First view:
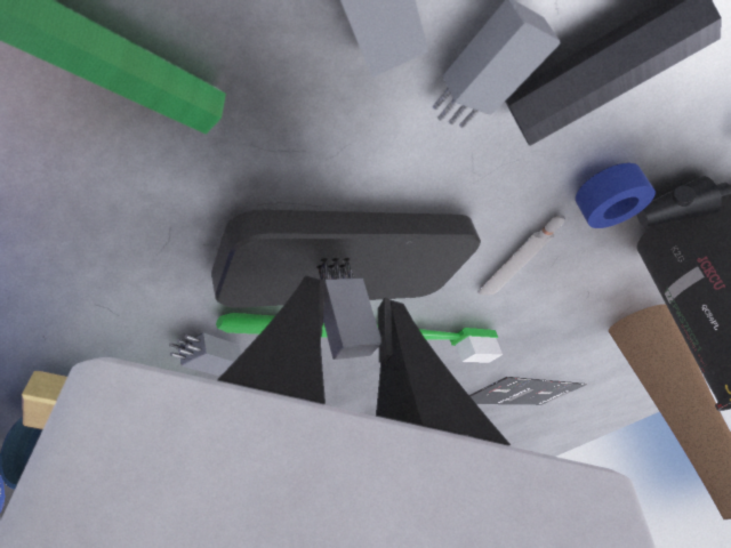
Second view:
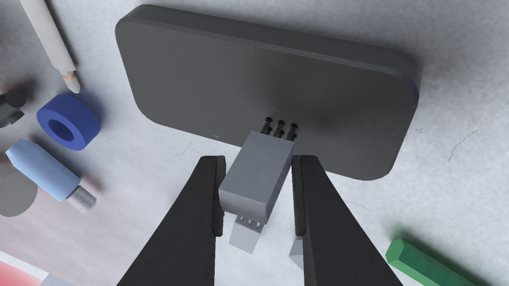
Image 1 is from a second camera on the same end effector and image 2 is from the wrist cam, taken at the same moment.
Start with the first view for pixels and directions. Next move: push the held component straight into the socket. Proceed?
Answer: Yes. It's lined up and straight, so push it straight in.
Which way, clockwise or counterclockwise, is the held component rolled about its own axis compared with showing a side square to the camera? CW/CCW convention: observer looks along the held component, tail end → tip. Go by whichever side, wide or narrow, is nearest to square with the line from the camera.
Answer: Clockwise
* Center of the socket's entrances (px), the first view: [333, 263]
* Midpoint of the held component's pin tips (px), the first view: [333, 266]
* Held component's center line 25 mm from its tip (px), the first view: [356, 345]
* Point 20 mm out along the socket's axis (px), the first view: [350, 324]
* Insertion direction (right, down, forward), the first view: [-0.27, -0.85, 0.46]
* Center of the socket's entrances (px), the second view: [281, 128]
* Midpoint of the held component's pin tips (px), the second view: [280, 130]
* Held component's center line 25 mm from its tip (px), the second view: [245, 201]
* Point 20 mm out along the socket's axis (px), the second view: [254, 182]
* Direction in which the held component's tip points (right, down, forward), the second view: [0.36, -0.67, 0.65]
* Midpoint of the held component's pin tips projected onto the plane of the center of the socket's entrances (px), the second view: [281, 128]
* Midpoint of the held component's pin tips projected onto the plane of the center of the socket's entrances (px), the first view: [332, 263]
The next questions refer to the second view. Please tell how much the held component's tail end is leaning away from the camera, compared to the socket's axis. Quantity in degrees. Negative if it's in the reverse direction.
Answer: -1
